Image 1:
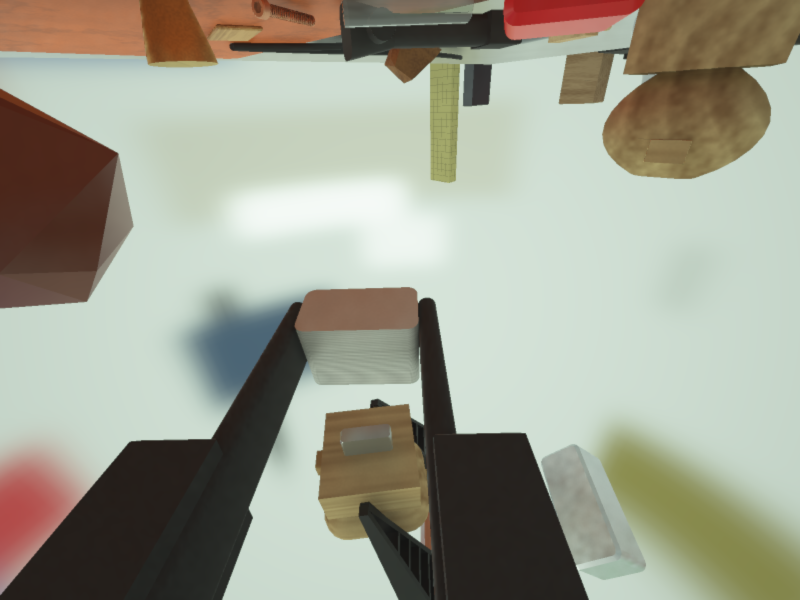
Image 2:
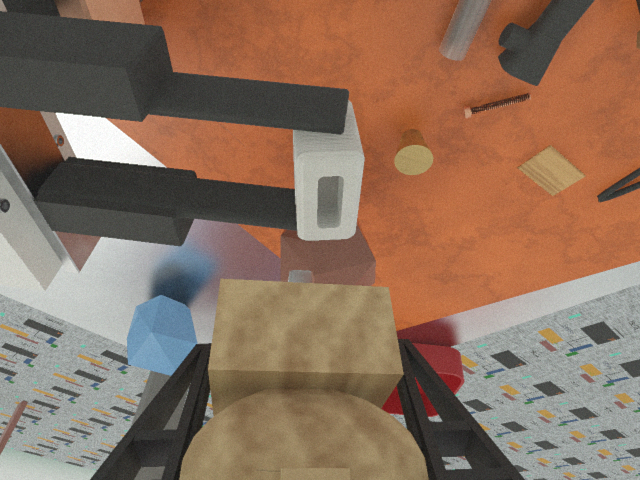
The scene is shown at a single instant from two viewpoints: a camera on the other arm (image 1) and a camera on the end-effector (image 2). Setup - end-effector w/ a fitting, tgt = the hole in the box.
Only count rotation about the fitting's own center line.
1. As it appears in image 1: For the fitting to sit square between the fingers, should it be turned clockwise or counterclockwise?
clockwise
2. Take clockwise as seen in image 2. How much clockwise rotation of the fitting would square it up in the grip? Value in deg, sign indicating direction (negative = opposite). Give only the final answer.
-7
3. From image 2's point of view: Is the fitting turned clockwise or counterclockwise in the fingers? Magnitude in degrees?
7° clockwise
